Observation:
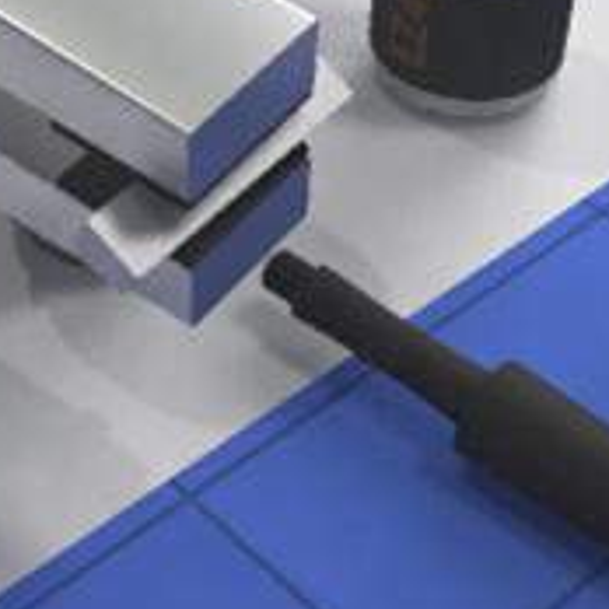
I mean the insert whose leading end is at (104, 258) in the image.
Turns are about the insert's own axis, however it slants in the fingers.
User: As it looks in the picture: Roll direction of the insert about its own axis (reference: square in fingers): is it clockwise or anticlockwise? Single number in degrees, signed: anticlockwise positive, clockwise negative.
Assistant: -28
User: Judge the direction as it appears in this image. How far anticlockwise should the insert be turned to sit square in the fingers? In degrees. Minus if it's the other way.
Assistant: 28
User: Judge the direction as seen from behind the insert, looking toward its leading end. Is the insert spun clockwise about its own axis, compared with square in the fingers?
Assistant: No
